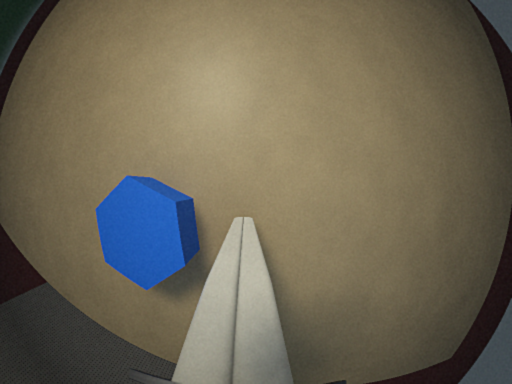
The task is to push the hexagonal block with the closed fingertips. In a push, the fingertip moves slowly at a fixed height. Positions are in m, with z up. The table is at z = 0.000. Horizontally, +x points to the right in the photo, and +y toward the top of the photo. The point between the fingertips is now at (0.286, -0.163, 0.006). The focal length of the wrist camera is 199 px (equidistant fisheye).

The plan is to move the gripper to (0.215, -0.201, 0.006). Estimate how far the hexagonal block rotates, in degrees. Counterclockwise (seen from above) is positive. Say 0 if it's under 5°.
-45

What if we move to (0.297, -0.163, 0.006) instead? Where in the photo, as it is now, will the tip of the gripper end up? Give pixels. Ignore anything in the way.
(258, 219)

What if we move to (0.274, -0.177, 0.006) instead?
(228, 236)
